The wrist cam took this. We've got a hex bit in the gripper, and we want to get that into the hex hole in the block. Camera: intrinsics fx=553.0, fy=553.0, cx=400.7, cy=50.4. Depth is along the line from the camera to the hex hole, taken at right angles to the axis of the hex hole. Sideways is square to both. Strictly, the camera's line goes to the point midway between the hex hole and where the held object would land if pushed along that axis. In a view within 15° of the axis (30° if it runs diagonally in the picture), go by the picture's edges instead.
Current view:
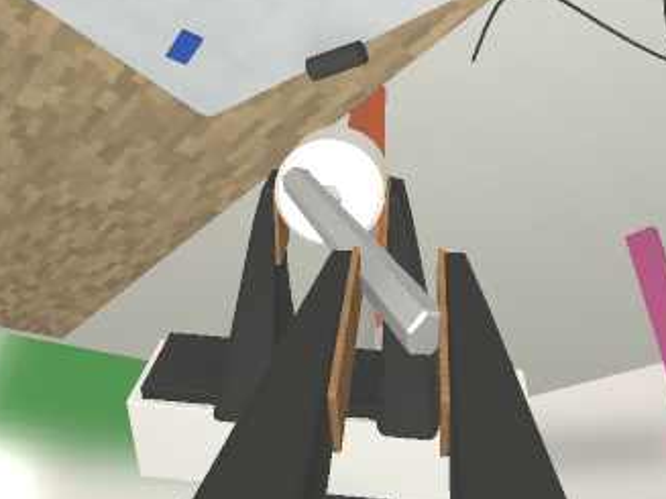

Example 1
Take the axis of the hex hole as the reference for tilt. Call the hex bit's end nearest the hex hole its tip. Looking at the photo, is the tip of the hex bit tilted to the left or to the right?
To the left.
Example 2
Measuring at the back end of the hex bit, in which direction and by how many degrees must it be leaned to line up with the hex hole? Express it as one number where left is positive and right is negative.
+26°
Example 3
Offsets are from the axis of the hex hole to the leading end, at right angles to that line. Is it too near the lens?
Yes
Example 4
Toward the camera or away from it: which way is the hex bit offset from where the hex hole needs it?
Toward
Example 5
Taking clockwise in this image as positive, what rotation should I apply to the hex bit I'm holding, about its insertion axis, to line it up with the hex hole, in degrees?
-18°
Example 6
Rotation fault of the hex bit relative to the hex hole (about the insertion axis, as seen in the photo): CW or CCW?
CW
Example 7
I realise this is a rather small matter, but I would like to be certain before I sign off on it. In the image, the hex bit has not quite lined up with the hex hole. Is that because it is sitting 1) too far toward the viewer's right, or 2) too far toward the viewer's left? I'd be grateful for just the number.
2
